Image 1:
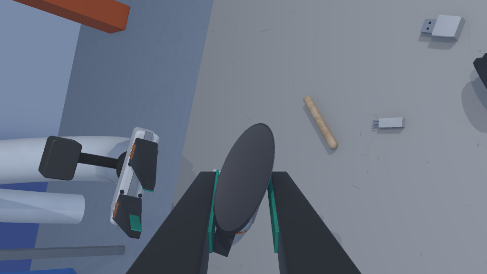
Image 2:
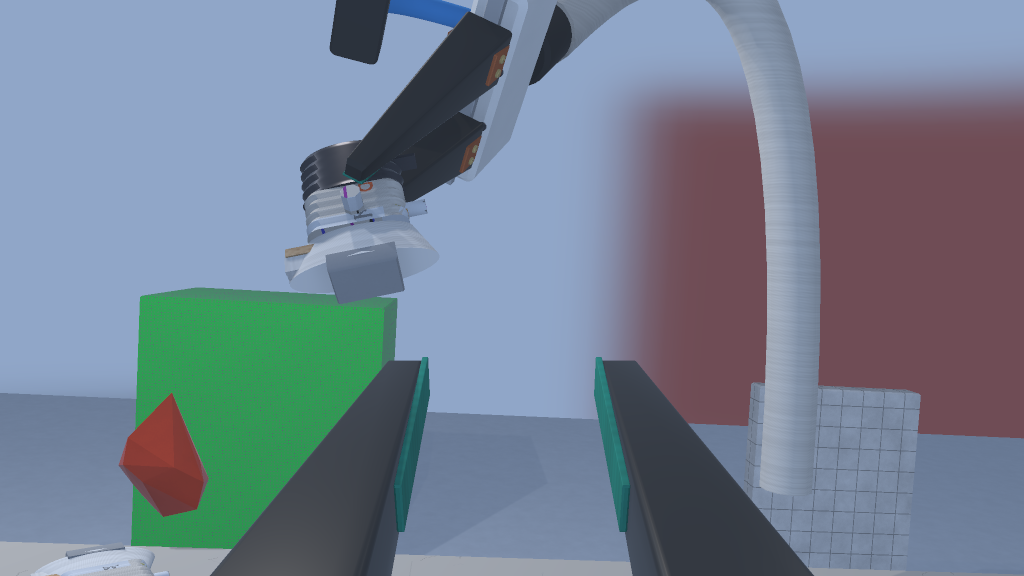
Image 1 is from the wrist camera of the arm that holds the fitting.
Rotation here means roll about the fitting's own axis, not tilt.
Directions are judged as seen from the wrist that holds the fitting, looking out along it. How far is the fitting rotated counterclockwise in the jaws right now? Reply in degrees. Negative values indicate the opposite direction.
-20
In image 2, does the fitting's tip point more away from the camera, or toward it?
toward
